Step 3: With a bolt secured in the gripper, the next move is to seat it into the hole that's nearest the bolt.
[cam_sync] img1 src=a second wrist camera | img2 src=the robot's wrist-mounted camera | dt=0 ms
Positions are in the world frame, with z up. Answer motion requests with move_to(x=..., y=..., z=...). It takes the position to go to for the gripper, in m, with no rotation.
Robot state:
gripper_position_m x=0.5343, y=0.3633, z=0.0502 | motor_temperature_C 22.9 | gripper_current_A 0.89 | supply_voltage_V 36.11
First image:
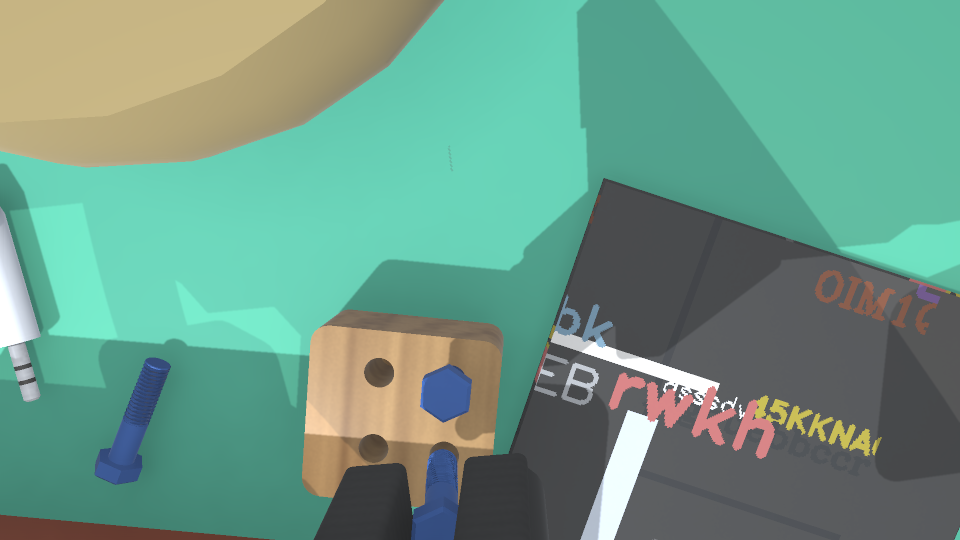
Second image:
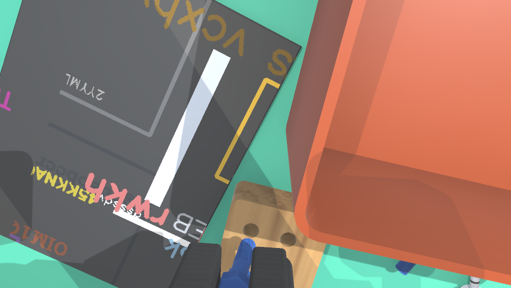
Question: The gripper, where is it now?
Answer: x=0.5343, y=0.3633, z=0.0502
